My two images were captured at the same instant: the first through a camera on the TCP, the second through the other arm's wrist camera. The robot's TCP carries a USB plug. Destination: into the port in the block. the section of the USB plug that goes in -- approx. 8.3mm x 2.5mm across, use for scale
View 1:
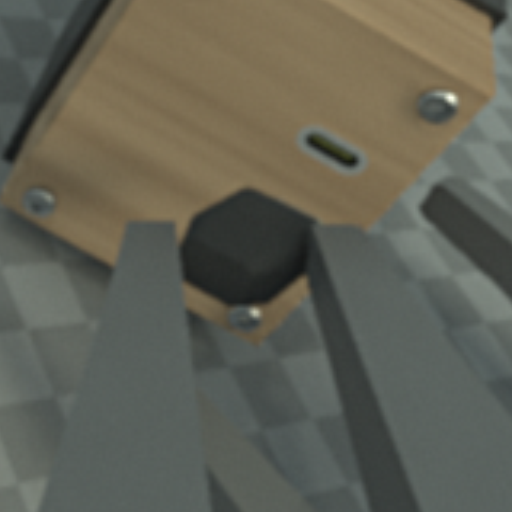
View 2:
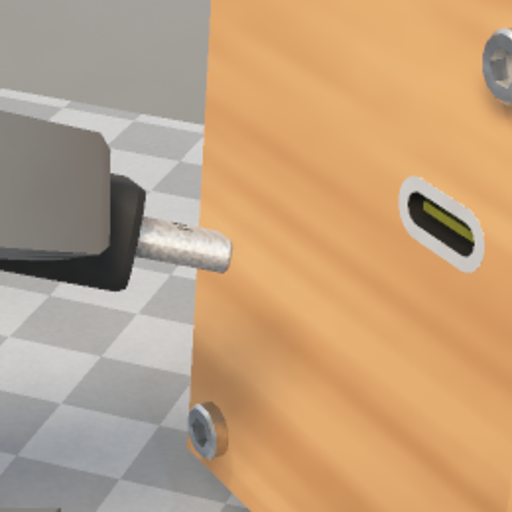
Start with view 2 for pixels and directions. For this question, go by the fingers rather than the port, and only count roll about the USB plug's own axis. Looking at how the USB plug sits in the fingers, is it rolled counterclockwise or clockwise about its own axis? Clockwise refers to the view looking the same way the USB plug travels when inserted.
clockwise
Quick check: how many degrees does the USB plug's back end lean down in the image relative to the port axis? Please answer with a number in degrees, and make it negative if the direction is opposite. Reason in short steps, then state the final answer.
Tip at [223, 252]
10 mm back along its center line: [88, 226]
If it were straight, that would be at [100, 277]
The difference has a component of 53.8 px up in the image
At about 14.1 px/mm, that's 53.8 / 14.1 = 3.8 mm
Its back end leans asin(3.8 / 10) = 22° that way, so its tip points down in the image
Answer: -22
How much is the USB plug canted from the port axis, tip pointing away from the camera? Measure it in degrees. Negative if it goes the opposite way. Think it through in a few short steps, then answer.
If it were straight, the USB plug would be seen about 62° from end-on
It's seen about 80° from end-on
Its back end leans 80 - 62 = 18° farther from the camera, so its tip points closer to the camera
Answer: -18
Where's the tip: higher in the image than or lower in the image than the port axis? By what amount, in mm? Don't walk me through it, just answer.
1.2 mm higher
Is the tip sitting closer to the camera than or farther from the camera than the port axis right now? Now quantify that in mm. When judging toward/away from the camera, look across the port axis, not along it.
3.8 mm farther
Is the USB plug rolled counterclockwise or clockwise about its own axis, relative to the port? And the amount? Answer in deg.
17 deg counterclockwise
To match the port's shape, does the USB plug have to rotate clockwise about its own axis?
yes
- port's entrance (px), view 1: [332, 150]
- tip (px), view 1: [295, 215]
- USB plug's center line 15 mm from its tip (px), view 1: [251, 244]
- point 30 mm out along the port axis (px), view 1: [316, 296]
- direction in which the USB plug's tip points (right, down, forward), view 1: [0.49, -0.10, 0.87]
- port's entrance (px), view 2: [440, 223]
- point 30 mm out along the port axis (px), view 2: [83, 299]
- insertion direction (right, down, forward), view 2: [0.84, -0.17, 0.52]
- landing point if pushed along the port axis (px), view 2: [409, 213]
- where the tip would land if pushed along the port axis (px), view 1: [305, 140]
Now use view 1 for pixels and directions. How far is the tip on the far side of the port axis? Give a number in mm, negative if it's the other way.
-1.0
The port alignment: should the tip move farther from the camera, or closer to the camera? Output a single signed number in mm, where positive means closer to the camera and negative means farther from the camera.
-1.0
